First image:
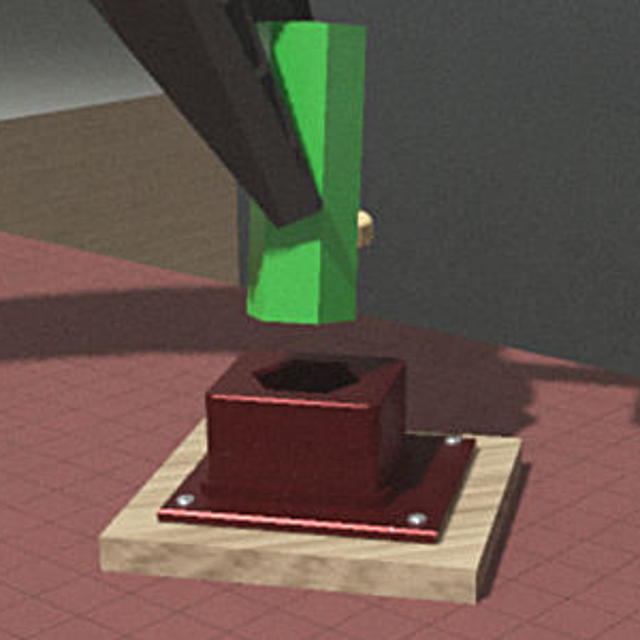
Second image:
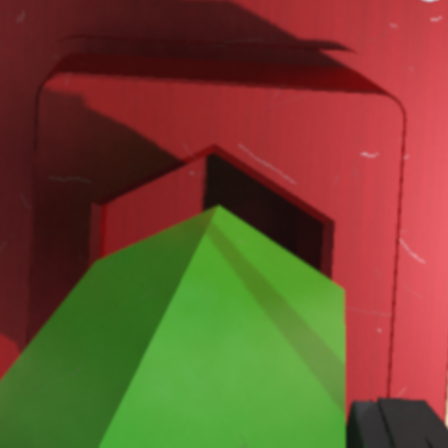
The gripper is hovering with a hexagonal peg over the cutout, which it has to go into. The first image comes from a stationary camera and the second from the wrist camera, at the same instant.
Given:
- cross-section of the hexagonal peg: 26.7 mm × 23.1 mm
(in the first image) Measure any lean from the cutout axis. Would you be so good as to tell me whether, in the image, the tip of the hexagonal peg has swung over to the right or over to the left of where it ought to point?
It has swung 2° over to the left.
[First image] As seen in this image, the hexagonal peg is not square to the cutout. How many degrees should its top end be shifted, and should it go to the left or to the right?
2 degrees, to the left
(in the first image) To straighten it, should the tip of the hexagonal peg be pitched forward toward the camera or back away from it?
The tip should be pitched back away from the camera.
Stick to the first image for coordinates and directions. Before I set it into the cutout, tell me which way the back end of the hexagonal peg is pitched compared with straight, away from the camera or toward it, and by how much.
Away from the camera by 9°
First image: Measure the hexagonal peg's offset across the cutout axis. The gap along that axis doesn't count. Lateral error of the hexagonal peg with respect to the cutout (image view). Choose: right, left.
Left
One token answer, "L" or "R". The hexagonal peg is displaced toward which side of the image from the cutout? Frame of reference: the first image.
L
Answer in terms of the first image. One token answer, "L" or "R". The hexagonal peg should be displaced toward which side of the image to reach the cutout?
R
